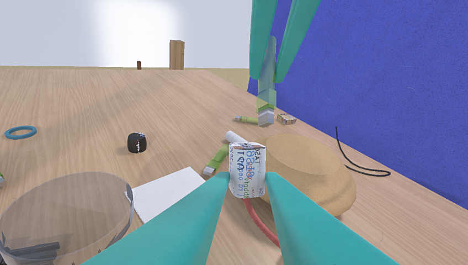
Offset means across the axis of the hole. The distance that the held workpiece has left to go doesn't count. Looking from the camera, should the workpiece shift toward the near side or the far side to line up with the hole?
Near side
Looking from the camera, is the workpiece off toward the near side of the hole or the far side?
Far side
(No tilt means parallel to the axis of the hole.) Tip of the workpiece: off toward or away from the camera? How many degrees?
Toward, 25°
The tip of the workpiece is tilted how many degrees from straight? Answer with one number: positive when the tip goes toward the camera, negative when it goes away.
+25°
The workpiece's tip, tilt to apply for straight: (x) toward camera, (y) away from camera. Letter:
y
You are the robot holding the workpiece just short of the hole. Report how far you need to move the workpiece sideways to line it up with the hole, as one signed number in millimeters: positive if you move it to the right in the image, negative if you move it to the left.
-11.9 mm
